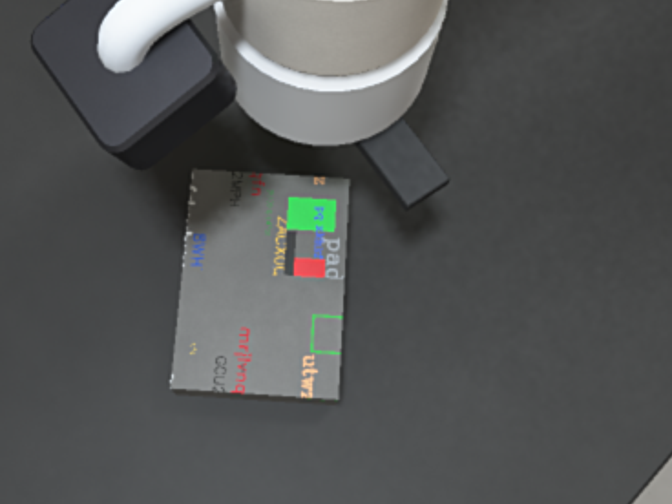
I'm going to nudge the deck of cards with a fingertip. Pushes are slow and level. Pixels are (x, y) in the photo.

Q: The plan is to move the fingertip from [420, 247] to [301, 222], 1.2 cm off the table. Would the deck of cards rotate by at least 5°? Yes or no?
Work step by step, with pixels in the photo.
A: In the photo, it goes mostly left.
The center of mass is at [263, 286].
The push's line passes above the center of mass.
Pushing left, above the center of mass, turns it counterclockwise.
Answer: Yes
